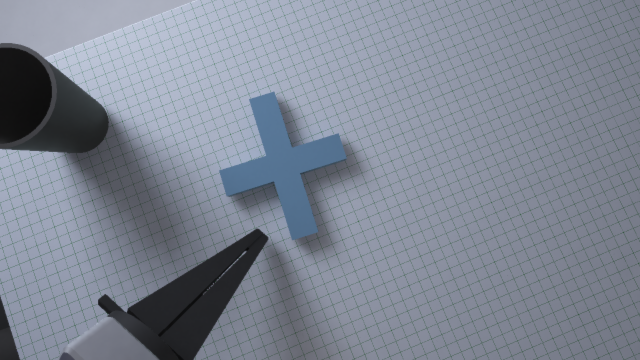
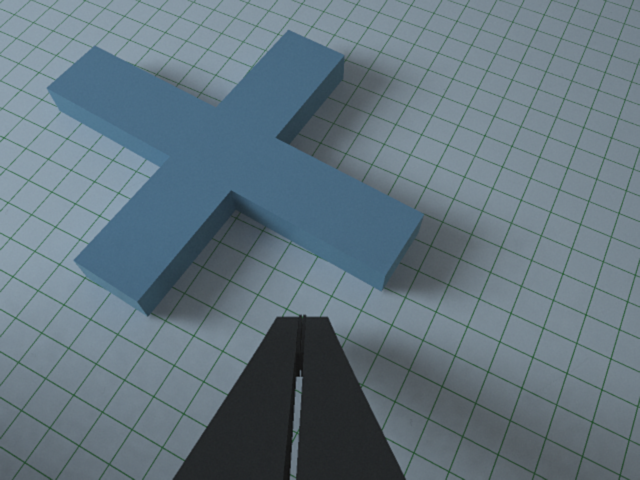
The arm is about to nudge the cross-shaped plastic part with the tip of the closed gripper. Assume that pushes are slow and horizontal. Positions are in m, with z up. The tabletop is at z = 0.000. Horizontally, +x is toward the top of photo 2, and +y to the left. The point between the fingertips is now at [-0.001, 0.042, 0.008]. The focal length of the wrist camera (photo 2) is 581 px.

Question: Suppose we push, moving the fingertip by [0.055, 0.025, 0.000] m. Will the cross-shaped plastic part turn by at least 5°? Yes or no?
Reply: No

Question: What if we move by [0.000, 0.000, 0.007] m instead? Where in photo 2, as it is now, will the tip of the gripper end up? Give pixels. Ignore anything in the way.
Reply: [302, 316]
